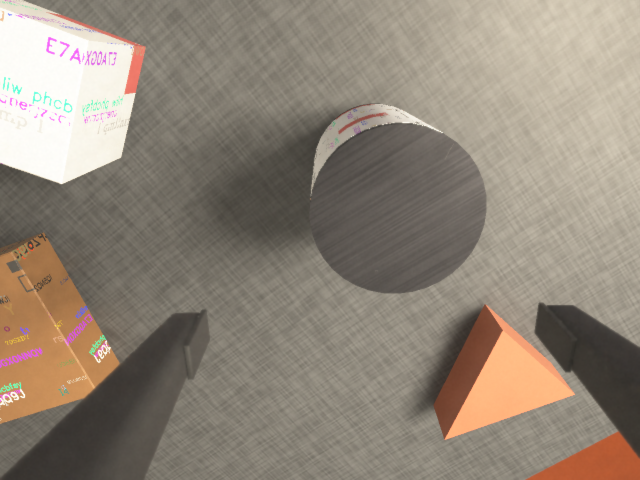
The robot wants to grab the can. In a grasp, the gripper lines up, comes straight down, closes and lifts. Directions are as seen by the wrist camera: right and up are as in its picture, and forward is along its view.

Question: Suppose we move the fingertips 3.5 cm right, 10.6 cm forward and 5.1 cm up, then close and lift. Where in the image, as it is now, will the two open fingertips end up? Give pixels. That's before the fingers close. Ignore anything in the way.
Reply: [336, 176] and [508, 171]

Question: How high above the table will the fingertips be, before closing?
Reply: 8.2 cm

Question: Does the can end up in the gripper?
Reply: No
